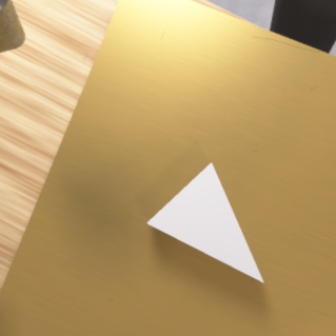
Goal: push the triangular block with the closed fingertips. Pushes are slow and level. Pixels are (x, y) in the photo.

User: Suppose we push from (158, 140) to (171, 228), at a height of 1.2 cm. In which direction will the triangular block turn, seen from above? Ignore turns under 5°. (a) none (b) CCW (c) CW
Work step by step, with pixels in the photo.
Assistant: In the photo, it goes mostly down.
The center of mass is at (208, 222).
The push's line passes left of the center of mass.
Pushing down, left of the center of mass, turns it counterclockwise.
Answer: b
